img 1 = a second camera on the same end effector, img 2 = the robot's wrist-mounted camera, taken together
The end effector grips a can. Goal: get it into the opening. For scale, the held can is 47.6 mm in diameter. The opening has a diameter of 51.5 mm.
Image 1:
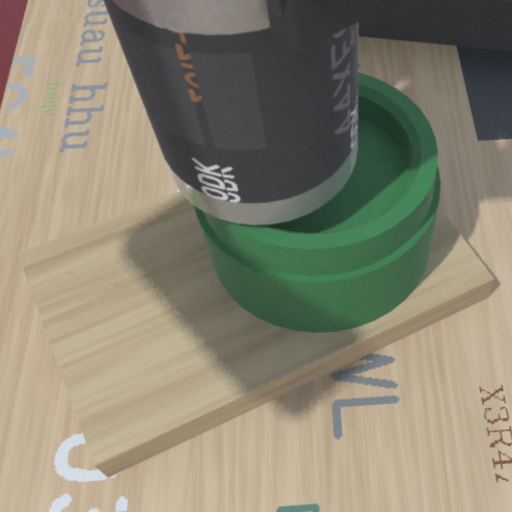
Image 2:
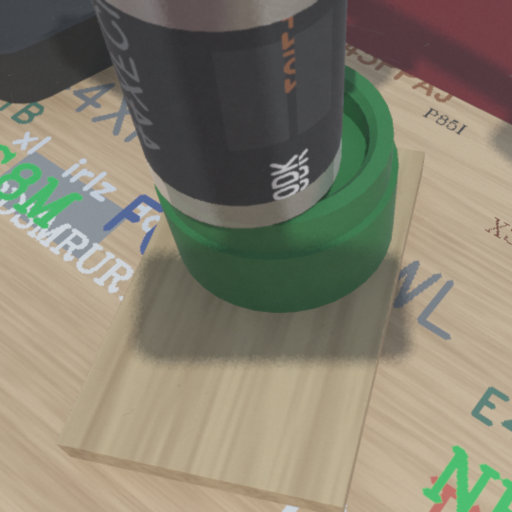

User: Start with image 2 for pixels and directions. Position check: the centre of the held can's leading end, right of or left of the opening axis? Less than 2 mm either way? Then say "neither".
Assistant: left

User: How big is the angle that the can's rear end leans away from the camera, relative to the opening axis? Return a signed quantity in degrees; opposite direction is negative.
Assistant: -2

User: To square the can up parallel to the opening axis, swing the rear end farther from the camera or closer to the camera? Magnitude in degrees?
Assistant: farther, 2°

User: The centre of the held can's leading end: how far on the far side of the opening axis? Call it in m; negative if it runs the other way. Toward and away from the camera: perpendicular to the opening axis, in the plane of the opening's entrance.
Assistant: -0.011

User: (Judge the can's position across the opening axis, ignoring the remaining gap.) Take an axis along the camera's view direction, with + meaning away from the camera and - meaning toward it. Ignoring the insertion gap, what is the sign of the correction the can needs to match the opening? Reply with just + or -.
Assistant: +

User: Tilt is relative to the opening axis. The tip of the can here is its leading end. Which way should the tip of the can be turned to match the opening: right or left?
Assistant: Right

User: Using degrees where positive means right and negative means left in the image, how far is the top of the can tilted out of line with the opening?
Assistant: 2°

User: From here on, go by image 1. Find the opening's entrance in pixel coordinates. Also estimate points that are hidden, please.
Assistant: [314, 149]

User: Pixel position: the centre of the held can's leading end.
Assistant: [263, 153]

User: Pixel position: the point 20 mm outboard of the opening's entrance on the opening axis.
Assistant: [309, 84]

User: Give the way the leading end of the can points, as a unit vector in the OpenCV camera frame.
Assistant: [-0.01, 0.41, 0.91]

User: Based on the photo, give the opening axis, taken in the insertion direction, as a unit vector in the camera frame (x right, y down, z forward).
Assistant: [-0.01, 0.46, 0.89]

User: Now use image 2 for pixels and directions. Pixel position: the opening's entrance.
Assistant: [272, 129]

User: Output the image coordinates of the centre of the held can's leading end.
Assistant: [246, 156]

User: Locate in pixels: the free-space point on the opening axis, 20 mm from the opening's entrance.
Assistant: [263, 63]

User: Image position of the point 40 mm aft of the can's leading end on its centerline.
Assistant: [225, 8]

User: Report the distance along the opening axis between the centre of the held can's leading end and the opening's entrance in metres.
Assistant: 0.002 m

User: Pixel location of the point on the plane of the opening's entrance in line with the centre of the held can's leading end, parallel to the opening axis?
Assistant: [247, 163]

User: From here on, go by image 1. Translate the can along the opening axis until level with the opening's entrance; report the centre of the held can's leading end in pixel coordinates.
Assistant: [264, 159]

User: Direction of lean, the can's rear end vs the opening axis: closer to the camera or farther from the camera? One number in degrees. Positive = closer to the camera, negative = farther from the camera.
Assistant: +3

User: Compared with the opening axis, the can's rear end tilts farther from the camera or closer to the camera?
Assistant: closer
